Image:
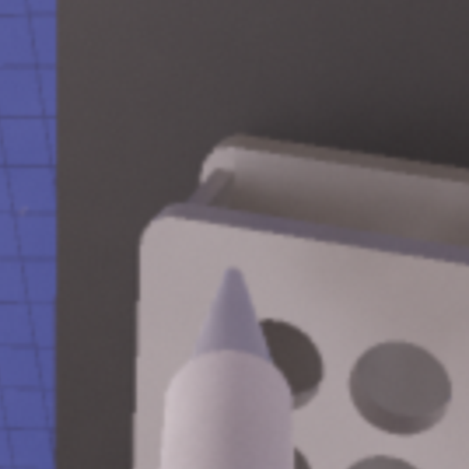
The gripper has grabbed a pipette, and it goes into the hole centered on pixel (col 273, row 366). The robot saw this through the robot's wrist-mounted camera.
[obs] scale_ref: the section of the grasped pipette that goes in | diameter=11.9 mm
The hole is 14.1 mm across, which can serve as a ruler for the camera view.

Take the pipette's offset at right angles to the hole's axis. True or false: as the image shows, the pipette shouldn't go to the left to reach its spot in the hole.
True

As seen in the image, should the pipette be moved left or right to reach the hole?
Right

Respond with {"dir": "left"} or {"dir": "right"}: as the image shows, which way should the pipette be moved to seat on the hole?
{"dir": "right"}

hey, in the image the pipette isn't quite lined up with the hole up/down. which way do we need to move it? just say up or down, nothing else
down

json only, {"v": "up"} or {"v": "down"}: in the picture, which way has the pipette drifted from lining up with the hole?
{"v": "up"}

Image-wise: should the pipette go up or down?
Down

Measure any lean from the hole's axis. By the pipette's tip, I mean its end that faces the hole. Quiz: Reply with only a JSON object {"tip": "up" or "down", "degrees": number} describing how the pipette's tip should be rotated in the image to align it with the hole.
{"tip": "down", "degrees": 5}

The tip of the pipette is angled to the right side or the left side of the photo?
It is angled to the left side.
